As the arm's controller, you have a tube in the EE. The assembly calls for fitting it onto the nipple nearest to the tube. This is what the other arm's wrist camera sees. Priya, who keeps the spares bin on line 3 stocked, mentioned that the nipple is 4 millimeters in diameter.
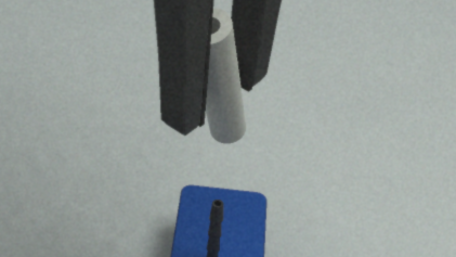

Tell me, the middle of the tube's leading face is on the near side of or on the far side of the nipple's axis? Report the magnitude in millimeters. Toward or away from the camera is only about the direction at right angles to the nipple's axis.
Far side, 1 mm
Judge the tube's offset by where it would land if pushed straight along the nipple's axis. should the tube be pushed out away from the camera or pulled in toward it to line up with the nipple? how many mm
pulled in toward the camera, 1 mm
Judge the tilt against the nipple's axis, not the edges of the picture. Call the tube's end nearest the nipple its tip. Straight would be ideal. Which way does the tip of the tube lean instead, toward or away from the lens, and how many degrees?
Away from the lens, 20°
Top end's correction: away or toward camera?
away
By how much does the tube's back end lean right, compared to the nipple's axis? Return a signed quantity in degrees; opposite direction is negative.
-8
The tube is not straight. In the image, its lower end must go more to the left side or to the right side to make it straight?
left
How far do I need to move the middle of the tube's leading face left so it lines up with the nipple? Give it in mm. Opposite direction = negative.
+1
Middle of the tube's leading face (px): (228, 128)
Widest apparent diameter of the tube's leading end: 36 px
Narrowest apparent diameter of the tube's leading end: 31 px
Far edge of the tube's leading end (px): (228, 112)
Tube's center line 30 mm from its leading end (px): (215, 61)
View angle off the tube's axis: 30°
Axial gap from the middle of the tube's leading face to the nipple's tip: 27 mm
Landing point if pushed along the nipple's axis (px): (220, 201)
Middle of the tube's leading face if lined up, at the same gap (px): (225, 130)
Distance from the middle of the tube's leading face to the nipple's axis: 1 mm
